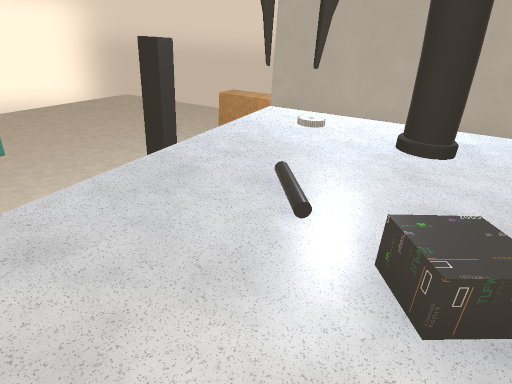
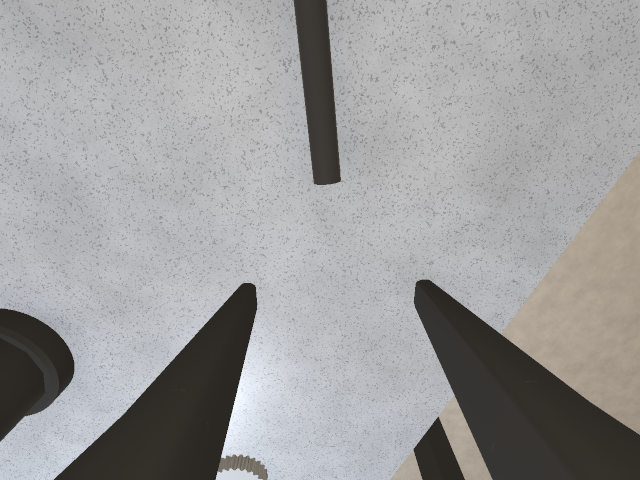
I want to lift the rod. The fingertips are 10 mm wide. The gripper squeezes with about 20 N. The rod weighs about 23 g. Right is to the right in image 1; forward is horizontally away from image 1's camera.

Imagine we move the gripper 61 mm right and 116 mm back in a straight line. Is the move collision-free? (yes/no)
yes
